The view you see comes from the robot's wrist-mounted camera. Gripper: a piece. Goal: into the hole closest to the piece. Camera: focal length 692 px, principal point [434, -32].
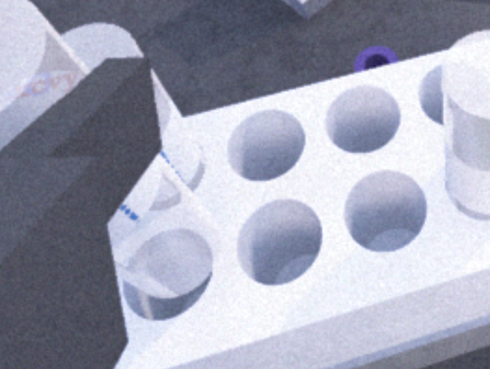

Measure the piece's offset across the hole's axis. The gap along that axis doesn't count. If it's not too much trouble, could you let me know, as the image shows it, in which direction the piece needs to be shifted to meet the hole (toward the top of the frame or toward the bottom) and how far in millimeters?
Toward the bottom of the frame, 3 mm
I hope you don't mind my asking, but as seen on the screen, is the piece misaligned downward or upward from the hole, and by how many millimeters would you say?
Upward, 3 mm
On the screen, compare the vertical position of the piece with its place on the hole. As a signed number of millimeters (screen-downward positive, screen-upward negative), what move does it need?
+3 mm
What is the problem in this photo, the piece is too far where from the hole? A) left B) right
B
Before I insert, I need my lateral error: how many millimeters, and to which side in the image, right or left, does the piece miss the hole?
5 mm, right
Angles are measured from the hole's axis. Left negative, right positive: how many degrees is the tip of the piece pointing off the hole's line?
-3°
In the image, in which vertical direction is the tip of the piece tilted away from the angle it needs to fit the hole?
Up
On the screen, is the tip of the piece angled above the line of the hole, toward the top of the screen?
Yes
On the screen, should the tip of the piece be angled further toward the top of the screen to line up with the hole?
No
